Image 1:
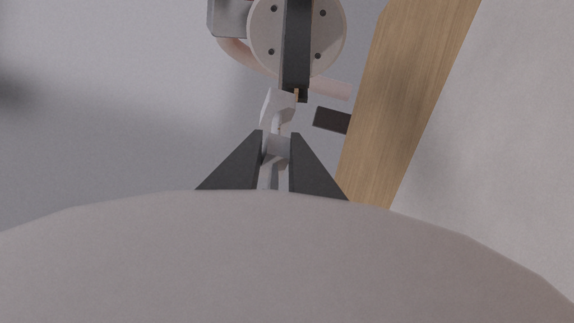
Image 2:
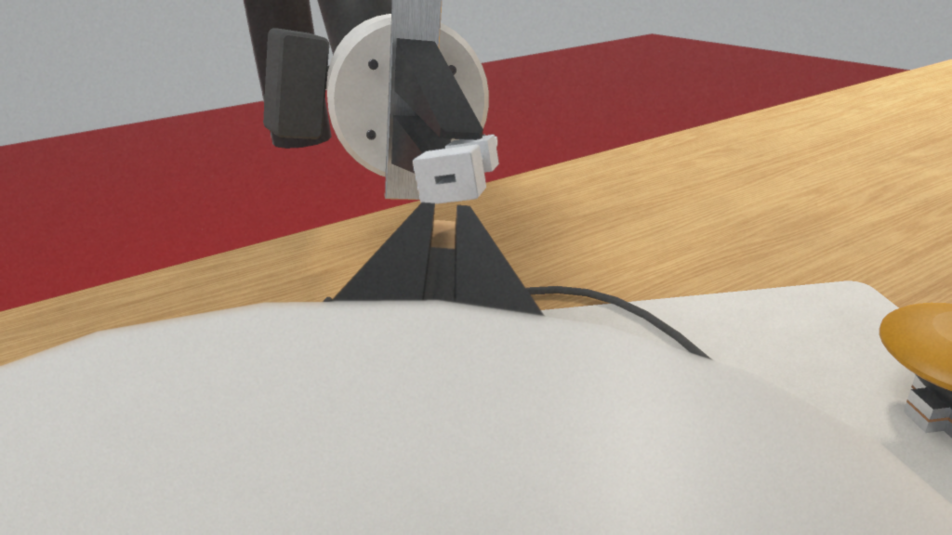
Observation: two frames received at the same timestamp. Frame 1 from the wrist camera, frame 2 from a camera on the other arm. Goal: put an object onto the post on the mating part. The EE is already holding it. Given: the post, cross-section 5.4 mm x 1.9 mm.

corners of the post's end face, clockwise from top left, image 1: (294, 91), (298, 92), (297, 101), (293, 101)
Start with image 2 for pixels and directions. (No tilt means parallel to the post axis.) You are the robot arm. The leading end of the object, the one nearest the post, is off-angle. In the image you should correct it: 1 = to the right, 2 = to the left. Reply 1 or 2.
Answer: 1
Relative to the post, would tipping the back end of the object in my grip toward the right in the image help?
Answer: No
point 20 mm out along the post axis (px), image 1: (295, 113)
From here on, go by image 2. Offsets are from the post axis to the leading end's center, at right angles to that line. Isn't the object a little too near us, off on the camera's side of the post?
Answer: Yes
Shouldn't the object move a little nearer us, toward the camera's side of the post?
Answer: No
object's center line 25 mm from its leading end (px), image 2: (464, 162)
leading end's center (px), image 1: (277, 103)
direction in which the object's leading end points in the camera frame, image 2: [-0.19, 0.33, -0.92]
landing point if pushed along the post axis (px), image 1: (279, 94)
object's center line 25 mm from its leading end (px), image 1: (275, 137)
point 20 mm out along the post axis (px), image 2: (446, 202)
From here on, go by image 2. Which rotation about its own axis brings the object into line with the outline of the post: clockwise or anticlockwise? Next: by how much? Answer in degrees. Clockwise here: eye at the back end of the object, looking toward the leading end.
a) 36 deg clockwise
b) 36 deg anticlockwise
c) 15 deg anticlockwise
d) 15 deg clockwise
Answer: c
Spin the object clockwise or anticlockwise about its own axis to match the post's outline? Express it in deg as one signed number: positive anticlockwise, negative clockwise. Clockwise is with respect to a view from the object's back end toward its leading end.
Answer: 15
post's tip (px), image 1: (296, 96)
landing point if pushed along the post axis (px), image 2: (444, 190)
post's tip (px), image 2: (444, 224)
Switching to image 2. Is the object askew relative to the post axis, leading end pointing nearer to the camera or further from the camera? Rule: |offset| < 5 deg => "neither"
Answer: neither
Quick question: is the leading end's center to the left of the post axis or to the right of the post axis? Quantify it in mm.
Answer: left, 0.7 mm
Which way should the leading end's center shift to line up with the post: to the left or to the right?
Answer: right
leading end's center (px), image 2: (445, 179)
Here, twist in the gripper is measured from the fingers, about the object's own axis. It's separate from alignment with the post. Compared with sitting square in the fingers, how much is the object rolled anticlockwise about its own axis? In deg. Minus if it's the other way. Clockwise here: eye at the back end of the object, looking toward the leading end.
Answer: -15
